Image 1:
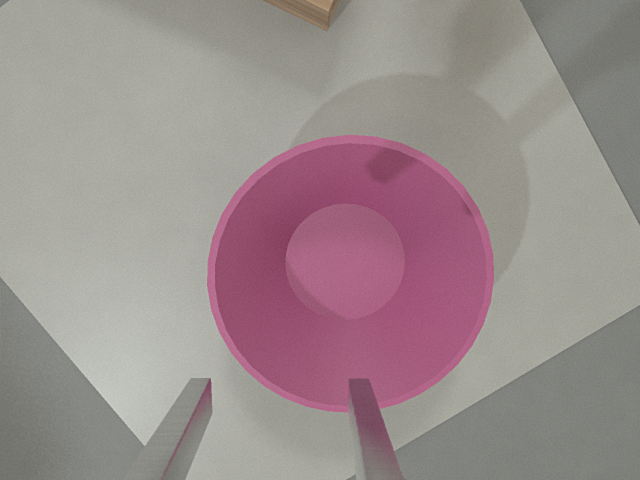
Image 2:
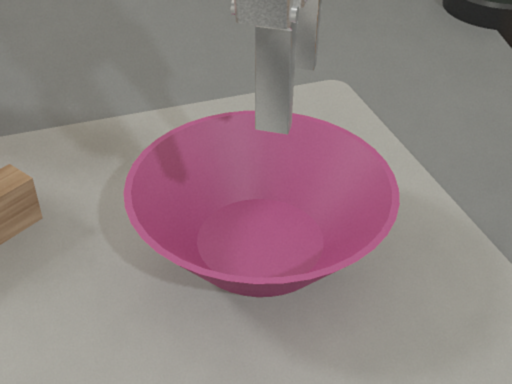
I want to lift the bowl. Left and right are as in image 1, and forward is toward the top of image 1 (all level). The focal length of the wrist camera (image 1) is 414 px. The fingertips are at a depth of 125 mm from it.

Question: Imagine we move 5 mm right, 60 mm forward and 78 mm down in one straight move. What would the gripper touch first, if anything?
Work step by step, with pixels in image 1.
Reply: Path of the gripper's tip: (280, 396) to (302, 182)
Height above the table: 108 mm to 30 mm
After 85 mm, a finger hits the bowl at (240, 188).
Answer: The bowl
